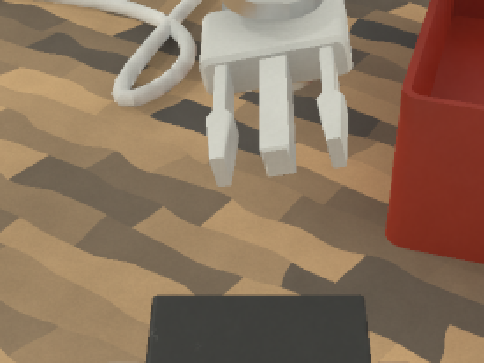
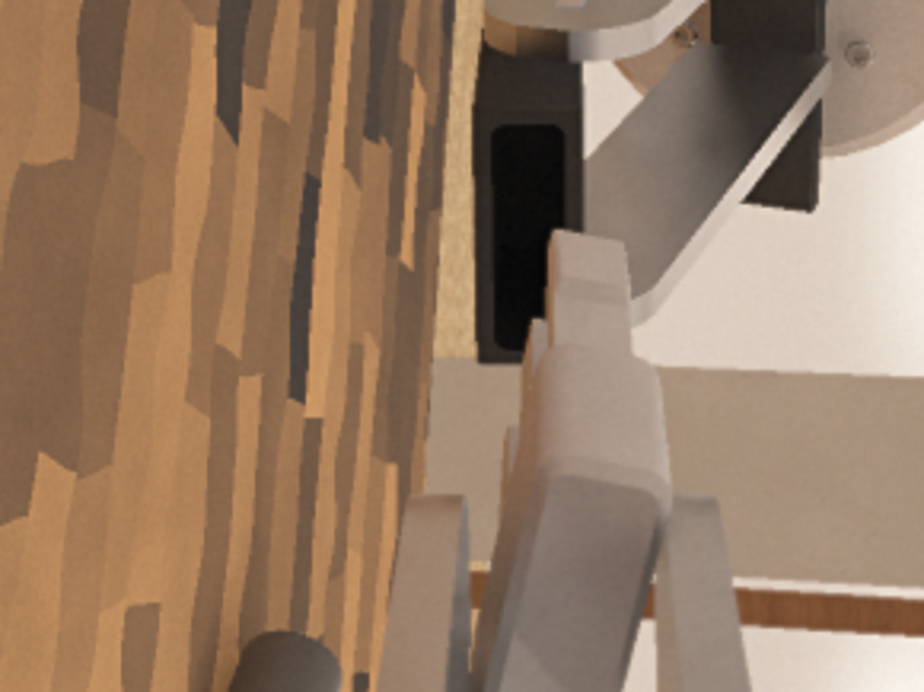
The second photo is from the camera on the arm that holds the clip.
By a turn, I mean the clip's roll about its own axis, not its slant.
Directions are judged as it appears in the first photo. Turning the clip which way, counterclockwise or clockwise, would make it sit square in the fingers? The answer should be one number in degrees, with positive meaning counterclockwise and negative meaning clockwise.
-12
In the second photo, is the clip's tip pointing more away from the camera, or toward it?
away
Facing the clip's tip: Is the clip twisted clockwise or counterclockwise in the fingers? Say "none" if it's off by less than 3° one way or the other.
counterclockwise
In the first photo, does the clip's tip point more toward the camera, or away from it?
toward
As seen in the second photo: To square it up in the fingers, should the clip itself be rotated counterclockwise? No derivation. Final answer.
yes
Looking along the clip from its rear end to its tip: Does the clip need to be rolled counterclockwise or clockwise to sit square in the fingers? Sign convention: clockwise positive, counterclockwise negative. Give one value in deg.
-12
